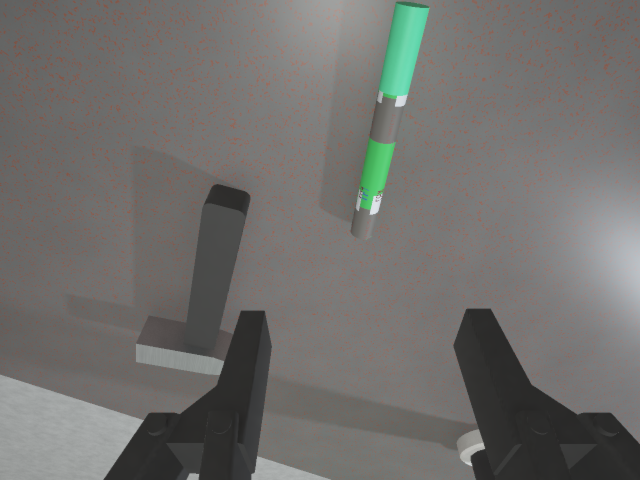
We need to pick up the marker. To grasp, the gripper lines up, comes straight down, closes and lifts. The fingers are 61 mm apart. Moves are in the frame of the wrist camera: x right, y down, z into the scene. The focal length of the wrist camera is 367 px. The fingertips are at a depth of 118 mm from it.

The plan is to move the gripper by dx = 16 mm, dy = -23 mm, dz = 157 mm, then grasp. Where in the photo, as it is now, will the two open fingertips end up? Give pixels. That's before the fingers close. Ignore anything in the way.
(319, 247) and (401, 246)

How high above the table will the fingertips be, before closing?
7 mm

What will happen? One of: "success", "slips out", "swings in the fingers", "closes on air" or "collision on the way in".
closes on air

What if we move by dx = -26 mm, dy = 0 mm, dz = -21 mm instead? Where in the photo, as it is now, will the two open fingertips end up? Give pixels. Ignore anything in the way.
(159, 349) and (389, 347)
